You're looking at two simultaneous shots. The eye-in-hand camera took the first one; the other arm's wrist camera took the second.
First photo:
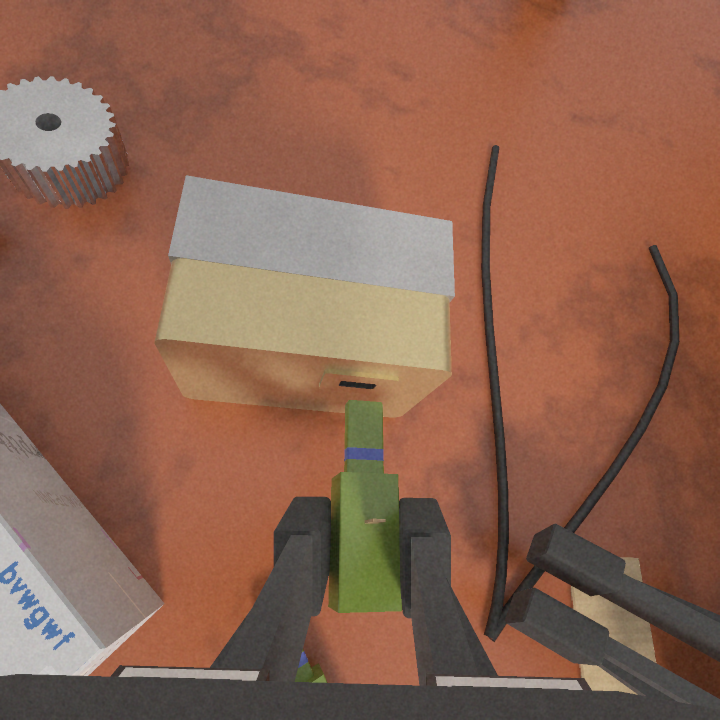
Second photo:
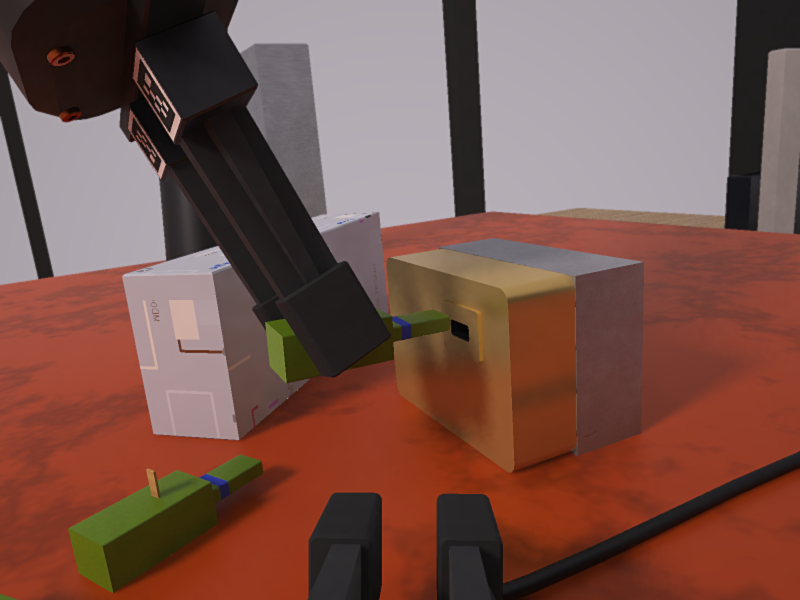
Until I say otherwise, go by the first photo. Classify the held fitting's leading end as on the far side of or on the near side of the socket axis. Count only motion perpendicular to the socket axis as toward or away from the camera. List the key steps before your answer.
The first photo: tip at (363, 403), socket at (357, 385)
The second photo: tip at (441, 319), socket at (459, 330)
Let g be the gap along the axis, d the offset away from the first photo's camera, and s the offset to the right in the first photo
s ≈ 1.9 mm
In the first photo it looks 4.6 mm out along the axis: 0.95 g + 0.31 d = 4.6
In the second photo it looks -4.1 mm across the axis (down is positive): 0.99 d + 0.14 s = -4.1
Solving: g = 6.3 mm, d = -4.4 mm
Answer: near side
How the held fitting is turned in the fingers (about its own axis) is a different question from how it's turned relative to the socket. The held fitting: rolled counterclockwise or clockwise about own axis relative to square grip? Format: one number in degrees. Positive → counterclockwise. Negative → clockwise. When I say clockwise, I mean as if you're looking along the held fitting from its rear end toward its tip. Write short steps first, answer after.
Across its tip, its midline runs from (347, 401) to (380, 404)
Square in the fingers, that would run from (346, 403) to (380, 402)
So it's rolled about 16° clockwise
Answer: -16
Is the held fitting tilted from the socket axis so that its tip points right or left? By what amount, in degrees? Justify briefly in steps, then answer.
Tip at (363, 403)
30 mm back along its center line: (363, 524)
If it were straight, that would be at (359, 524)
The difference has a component of 4.8 px right
At about 4.22 px/mm, that's 4.8 / 4.22 = 1.1 mm
Its rear end leans asin(1.1 / 30) = 2° that way, so its tip points left
Answer: left, 2°
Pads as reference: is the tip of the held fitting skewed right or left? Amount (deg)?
left, 1°
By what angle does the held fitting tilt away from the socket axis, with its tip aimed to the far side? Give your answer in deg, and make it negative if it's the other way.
+1
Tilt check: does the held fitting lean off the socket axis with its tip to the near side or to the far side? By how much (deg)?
far side, 1°
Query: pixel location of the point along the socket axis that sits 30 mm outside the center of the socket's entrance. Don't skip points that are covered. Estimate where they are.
(352, 498)
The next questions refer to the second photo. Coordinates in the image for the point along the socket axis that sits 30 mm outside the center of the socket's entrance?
(363, 352)
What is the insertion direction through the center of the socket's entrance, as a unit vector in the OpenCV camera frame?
[0.89, -0.18, 0.41]
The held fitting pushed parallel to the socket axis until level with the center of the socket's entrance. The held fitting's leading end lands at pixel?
(460, 315)
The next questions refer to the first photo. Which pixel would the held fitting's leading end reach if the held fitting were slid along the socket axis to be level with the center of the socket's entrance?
(364, 380)
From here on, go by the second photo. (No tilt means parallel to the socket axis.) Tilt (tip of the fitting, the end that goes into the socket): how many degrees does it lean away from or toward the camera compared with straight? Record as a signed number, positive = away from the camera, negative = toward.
2°
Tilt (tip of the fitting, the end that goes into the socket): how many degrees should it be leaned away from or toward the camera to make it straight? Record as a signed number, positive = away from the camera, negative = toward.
-2°
